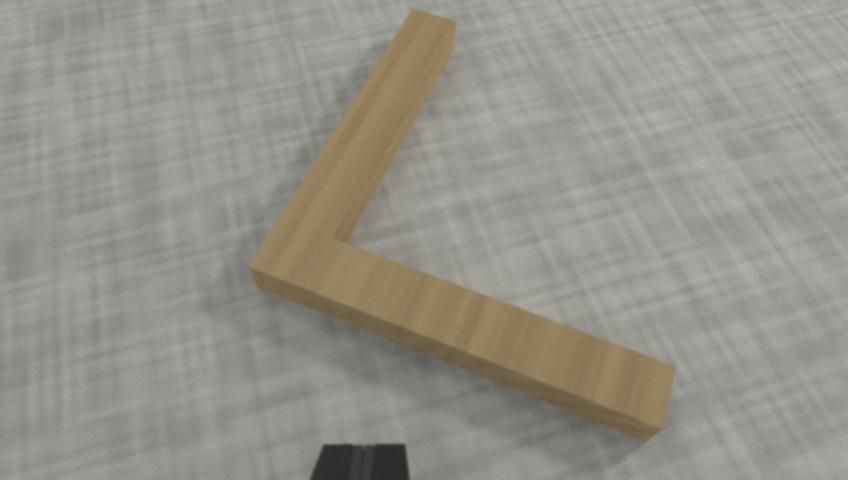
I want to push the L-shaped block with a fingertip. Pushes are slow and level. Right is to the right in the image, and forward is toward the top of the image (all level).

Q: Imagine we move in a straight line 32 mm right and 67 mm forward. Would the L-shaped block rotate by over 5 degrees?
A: Yes.

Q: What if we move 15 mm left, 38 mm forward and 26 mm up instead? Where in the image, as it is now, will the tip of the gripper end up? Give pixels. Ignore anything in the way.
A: [300, 274]

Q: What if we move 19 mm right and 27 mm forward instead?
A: [442, 362]

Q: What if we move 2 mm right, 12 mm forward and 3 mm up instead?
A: [376, 417]
